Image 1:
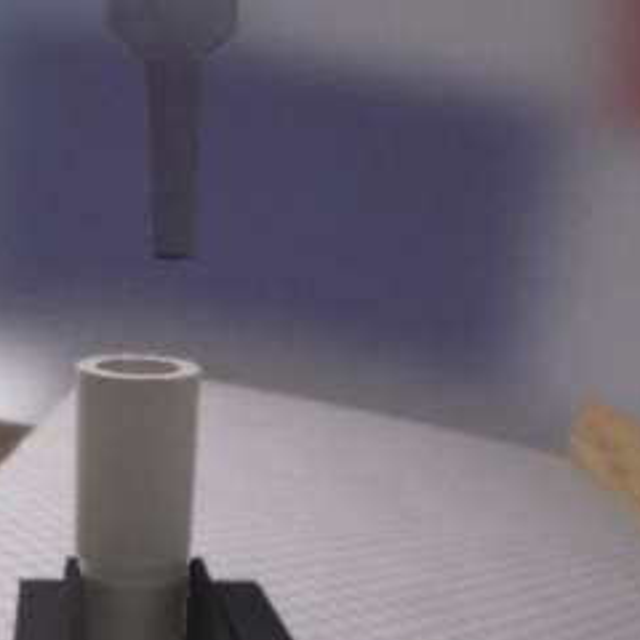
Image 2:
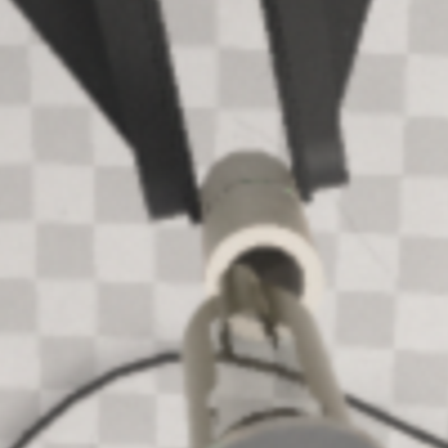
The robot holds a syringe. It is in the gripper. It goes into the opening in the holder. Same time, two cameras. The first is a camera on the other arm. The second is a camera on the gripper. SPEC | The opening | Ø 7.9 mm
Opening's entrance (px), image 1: (138, 366)
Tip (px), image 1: (172, 257)
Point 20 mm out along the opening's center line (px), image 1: (142, 146)
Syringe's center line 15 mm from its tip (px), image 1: (171, 84)
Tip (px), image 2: (237, 285)
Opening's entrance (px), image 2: (264, 283)
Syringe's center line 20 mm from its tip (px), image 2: (252, 351)
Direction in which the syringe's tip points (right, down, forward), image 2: [-0.01, -0.38, 0.92]
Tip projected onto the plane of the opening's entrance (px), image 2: (233, 253)
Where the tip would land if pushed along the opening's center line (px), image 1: (168, 374)

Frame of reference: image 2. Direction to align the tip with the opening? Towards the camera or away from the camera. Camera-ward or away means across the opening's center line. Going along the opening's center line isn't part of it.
Away

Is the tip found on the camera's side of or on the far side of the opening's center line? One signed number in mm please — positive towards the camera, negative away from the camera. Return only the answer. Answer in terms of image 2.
3
